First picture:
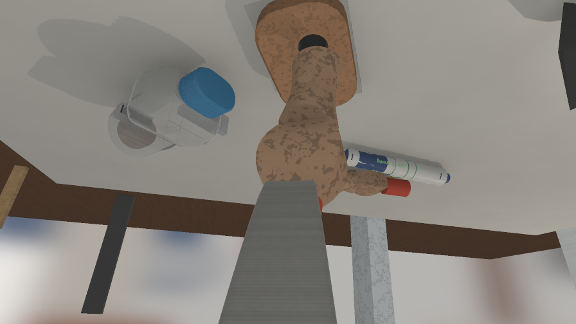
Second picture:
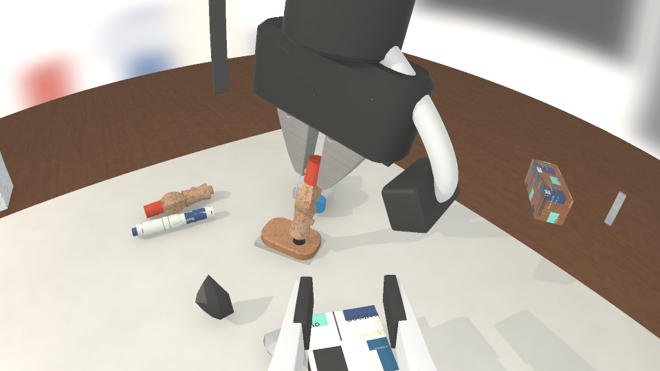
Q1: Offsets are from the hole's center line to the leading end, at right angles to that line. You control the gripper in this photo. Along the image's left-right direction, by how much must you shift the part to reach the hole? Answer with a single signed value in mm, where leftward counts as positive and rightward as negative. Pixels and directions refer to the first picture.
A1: +2.2 mm
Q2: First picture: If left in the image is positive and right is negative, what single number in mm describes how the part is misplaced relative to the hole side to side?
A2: -2.2 mm
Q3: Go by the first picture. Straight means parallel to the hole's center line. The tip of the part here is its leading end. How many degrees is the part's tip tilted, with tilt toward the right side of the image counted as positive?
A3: 4°
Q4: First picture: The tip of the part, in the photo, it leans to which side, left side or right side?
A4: right
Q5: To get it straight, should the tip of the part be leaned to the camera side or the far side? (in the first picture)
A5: Lean it 4° to the camera side.
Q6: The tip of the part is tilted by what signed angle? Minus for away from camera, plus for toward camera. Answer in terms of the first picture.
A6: -4°
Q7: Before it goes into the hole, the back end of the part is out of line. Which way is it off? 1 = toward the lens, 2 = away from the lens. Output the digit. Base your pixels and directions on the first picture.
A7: 1
